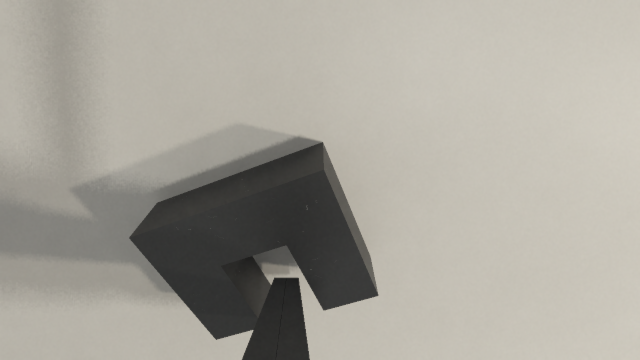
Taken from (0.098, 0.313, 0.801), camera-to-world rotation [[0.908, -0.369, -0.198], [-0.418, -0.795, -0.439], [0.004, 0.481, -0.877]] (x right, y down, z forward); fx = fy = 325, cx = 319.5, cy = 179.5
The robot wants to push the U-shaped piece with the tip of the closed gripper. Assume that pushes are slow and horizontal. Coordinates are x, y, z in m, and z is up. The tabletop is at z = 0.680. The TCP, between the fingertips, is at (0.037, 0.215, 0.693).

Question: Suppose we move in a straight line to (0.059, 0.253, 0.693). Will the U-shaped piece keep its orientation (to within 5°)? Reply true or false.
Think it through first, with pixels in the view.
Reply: The push goes from (287, 286) to (293, 207).
In the view, it goes mostly up.
The center of mass is at (261, 242).
The push's line passes right of the center of mass.
Pushing up, right of the center of mass, turns it counterclockwise.
Answer: false
